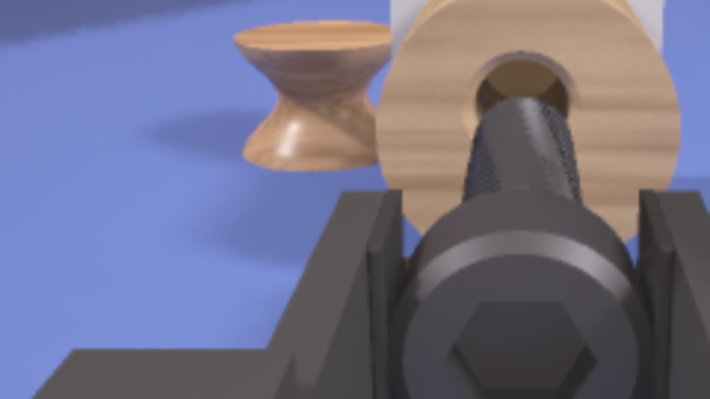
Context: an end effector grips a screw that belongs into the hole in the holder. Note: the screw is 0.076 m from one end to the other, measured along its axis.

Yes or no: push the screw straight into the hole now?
Yes. It's lined up and straight, so guide it straight in.
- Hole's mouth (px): [521, 109]
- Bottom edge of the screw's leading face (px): [522, 188]
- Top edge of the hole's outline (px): [521, 62]
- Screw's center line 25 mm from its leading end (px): [521, 193]
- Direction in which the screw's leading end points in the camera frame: [0.00, -0.29, 0.96]
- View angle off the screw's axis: 15°

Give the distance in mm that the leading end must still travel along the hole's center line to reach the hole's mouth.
Can't tell exactly from nearly end-on: probably 5 to 26 mm. A side view would help.
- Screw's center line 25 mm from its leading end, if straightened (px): [522, 194]
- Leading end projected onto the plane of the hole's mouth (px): [522, 110]
